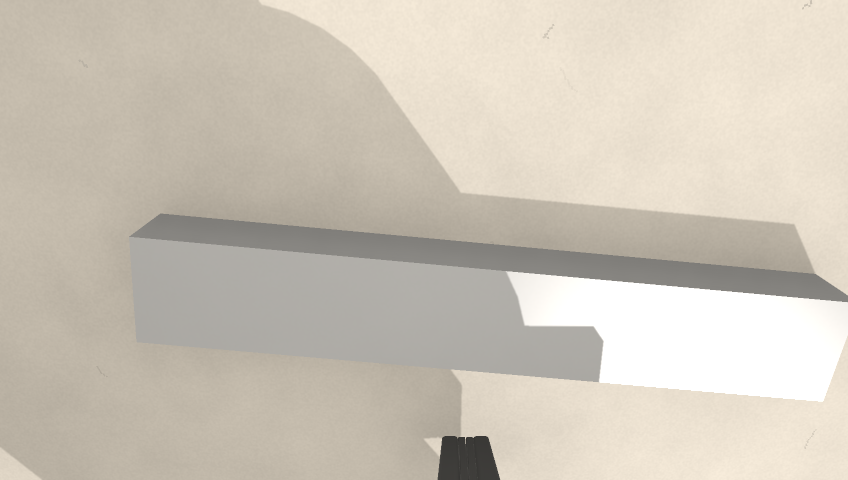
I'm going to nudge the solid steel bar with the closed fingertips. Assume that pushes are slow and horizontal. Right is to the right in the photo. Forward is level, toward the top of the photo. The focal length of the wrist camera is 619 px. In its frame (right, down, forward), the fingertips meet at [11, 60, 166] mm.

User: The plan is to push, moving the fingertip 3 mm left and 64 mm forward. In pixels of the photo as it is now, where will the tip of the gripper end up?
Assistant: [459, 240]

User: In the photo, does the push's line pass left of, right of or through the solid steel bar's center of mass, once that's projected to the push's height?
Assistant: Left of it

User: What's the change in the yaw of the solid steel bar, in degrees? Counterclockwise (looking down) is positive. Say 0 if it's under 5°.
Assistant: -19
